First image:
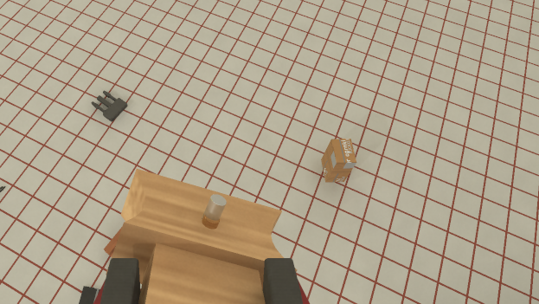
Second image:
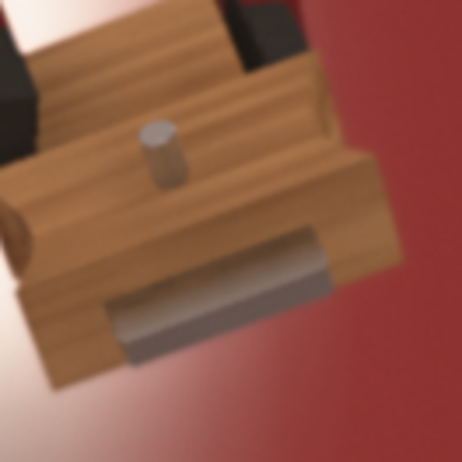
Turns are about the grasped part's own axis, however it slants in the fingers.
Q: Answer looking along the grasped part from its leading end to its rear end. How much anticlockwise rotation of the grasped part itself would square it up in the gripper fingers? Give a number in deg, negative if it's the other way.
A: -19.0
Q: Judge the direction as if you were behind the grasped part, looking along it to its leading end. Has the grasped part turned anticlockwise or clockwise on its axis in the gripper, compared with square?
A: Clockwise
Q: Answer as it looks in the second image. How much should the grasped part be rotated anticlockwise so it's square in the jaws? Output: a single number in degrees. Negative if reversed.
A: -19.0
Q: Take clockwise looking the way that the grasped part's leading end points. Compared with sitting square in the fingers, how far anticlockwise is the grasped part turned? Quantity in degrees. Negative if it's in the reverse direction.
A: -19.0
